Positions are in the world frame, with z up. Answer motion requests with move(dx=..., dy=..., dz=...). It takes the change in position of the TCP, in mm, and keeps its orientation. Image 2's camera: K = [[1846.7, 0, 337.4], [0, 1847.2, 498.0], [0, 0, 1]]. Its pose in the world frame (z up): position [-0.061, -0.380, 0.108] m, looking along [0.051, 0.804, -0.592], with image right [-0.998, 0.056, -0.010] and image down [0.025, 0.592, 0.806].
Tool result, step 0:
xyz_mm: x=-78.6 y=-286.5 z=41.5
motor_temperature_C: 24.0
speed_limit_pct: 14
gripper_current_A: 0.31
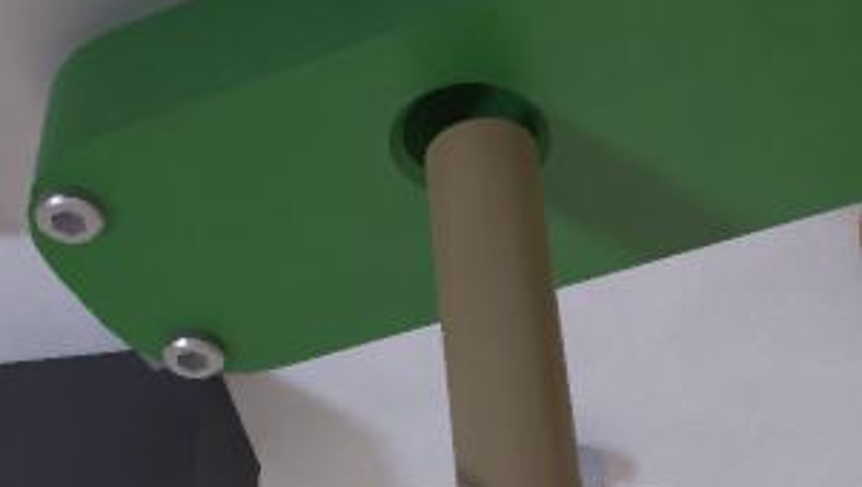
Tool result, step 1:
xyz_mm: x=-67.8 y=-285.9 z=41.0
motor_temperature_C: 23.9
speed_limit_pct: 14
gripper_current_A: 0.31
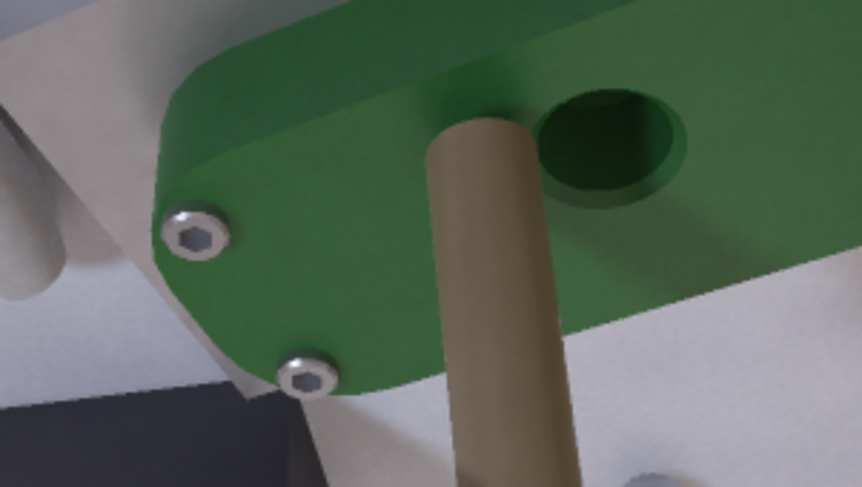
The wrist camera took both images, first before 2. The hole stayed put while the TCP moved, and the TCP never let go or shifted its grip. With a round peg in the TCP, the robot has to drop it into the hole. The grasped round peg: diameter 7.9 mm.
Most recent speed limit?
14%
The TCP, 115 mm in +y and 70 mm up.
move(dx=0.0, dy=115.0, dz=70.0)
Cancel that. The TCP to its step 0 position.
move(dx=-10.8, dy=-0.6, dz=0.5)
